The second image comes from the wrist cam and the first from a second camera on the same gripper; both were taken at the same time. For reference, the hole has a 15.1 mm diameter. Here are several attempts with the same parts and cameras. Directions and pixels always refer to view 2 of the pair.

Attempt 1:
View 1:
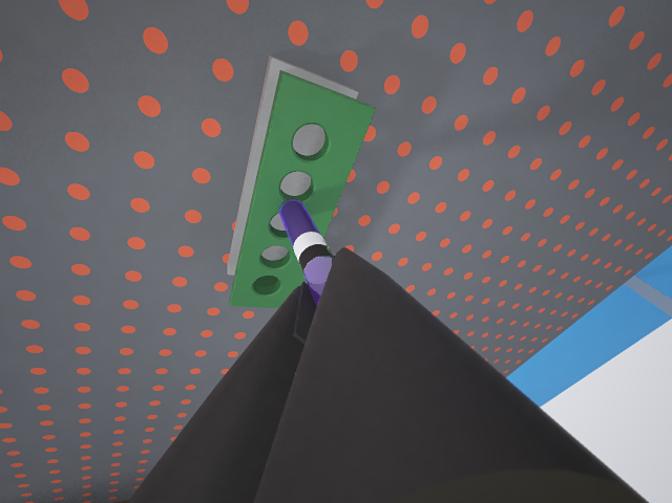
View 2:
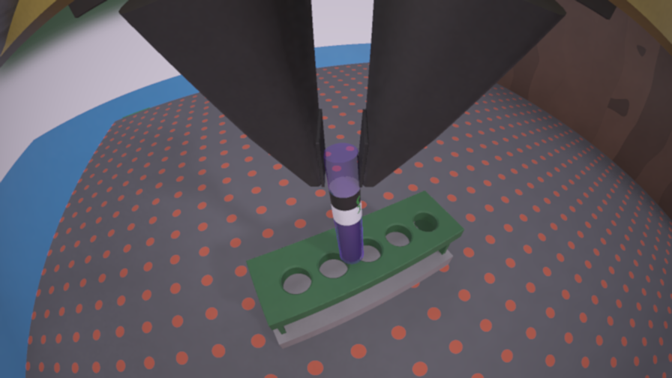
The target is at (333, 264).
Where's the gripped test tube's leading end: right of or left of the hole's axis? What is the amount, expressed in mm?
9.4 mm right

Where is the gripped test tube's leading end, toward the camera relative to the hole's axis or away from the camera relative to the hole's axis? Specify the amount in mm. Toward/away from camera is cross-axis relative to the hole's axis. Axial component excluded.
5.2 mm away
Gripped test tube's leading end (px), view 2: (351, 255)
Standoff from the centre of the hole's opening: 0.7 mm

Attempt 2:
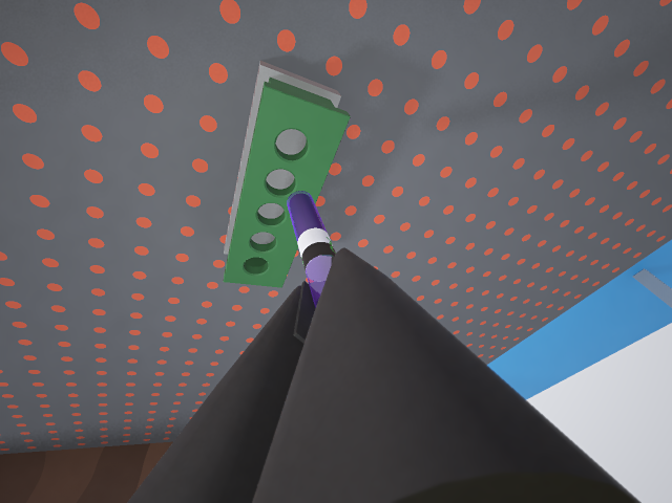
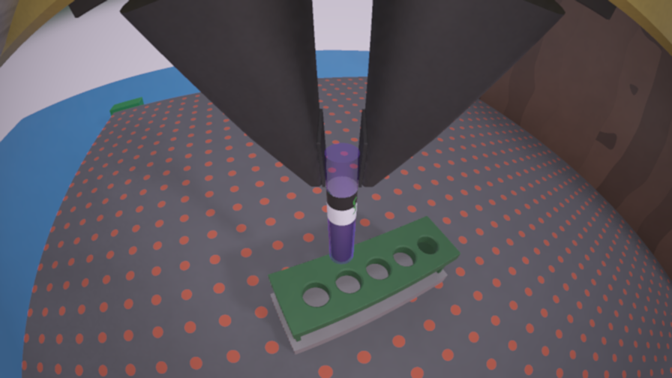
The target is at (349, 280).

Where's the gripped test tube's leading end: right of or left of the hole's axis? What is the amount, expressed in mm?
7.0 mm left

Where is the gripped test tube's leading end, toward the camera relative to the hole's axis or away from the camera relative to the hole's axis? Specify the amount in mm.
2.8 mm away
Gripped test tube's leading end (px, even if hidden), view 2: (341, 255)
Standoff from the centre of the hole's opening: 19.6 mm

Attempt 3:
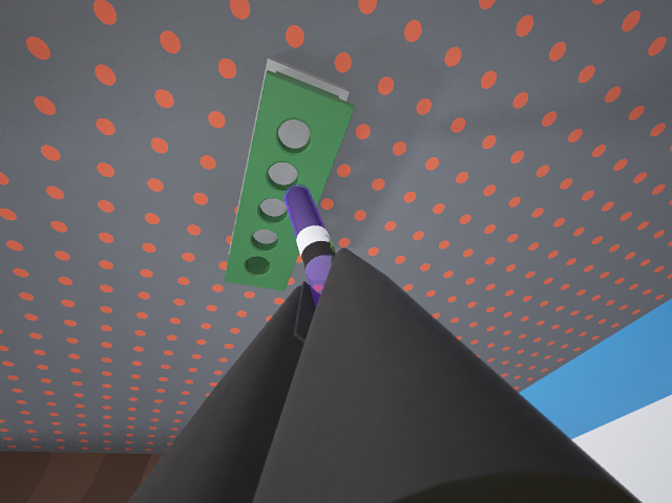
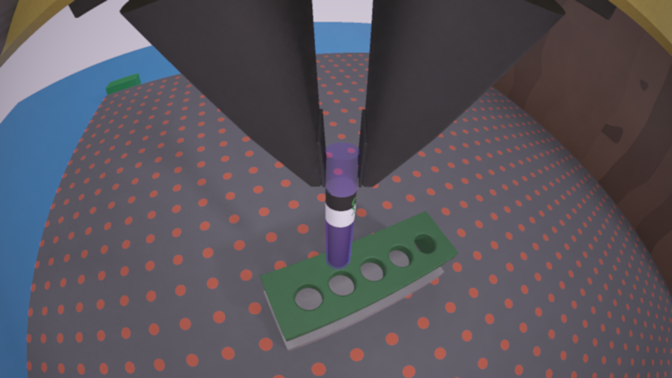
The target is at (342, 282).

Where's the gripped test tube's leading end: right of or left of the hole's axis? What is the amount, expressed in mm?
5.4 mm left

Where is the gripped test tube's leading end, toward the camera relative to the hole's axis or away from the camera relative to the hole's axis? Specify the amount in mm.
3.7 mm away
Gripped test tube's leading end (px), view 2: (337, 260)
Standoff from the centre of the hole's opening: 17.2 mm
